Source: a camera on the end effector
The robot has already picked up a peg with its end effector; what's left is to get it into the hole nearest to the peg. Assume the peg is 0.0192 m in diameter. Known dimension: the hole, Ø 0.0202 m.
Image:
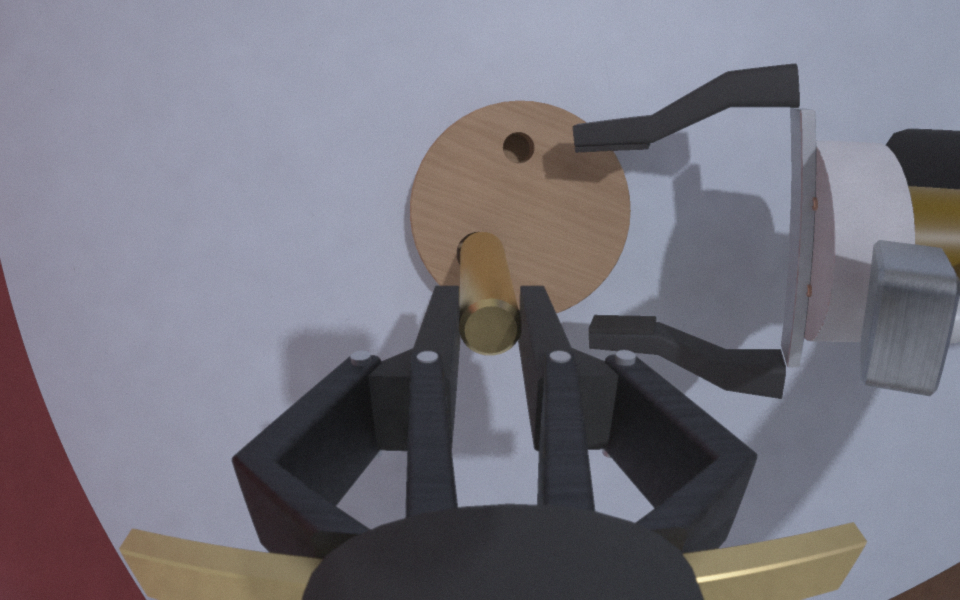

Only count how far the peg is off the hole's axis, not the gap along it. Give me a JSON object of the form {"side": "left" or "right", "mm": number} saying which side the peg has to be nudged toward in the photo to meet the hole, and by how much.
{"side": "left", "mm": 1.7}
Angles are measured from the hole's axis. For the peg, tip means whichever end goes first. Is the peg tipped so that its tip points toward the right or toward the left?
Its tip points toward the left.
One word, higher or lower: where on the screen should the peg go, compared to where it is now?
lower
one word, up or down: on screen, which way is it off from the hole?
up
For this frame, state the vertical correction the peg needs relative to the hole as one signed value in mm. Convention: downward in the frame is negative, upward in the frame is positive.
-2.1 mm
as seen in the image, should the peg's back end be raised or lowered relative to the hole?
it should be raised.
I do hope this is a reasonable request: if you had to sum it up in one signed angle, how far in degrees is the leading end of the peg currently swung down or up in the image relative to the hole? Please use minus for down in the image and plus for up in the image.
+6°
